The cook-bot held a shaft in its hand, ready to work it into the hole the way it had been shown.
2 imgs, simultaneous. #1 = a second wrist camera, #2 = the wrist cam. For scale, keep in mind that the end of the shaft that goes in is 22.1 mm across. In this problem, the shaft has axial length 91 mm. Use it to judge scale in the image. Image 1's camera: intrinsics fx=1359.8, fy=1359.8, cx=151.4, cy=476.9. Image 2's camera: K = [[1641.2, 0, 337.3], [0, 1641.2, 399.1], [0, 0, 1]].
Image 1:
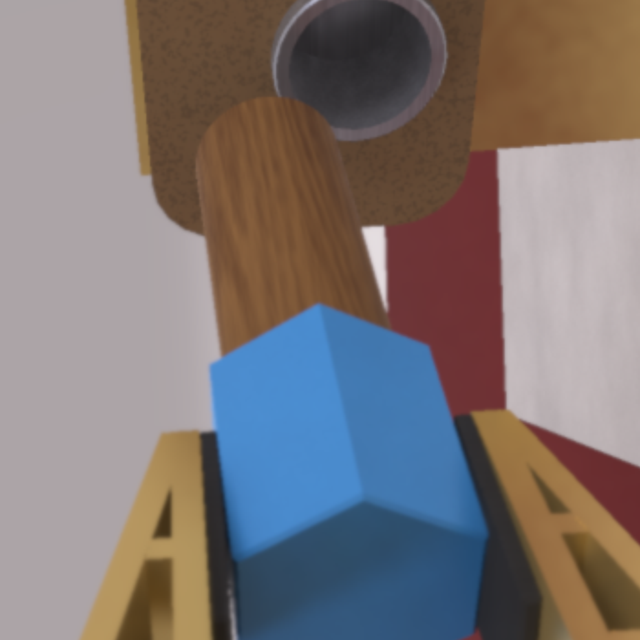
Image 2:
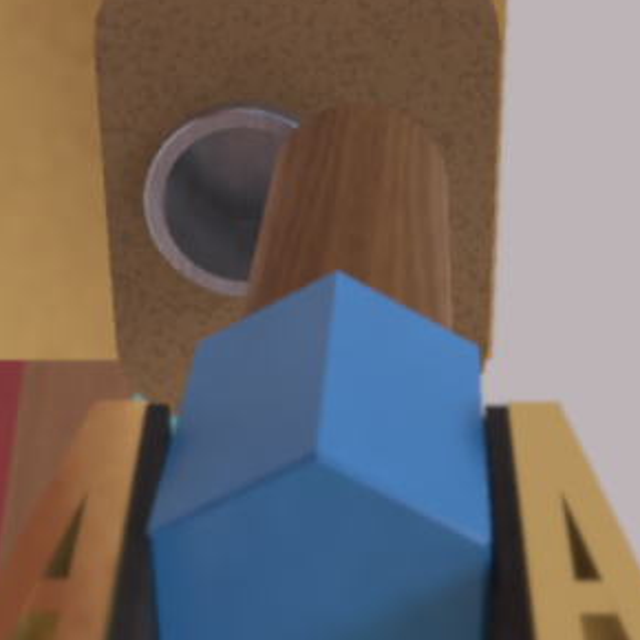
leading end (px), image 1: (267, 162)
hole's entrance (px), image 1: (359, 66)
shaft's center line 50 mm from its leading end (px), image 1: (309, 362)
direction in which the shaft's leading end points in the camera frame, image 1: [-0.04, -0.68, 0.73]
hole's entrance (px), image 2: (244, 206)
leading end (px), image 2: (359, 187)
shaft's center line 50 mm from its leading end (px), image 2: (341, 374)
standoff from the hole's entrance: 13.6 mm
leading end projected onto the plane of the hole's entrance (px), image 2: (359, 152)
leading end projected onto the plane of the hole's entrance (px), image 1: (260, 117)
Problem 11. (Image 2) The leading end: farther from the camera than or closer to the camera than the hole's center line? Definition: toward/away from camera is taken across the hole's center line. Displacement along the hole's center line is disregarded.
closer
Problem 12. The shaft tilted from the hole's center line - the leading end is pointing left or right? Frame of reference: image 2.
right
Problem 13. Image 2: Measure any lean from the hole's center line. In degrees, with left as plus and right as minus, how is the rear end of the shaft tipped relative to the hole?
+1.6°
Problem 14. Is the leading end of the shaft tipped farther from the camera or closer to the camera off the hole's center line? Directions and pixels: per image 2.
closer
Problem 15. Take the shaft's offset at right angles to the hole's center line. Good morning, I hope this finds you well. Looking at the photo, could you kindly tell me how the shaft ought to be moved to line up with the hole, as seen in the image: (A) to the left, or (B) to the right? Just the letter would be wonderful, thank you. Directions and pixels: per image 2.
A
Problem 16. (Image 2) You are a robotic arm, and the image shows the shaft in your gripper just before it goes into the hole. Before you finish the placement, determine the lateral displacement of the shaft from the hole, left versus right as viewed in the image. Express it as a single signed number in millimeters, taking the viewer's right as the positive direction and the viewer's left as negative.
+14.7 mm
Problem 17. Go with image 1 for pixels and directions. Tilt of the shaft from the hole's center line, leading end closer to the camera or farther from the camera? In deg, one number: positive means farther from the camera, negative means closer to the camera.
1.3
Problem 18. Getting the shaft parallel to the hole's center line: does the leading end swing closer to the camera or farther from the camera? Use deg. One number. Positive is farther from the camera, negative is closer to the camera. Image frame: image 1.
-1.3
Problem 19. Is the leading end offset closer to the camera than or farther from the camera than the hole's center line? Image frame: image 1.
farther
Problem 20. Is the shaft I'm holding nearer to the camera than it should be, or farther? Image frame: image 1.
It's farther than it should be.
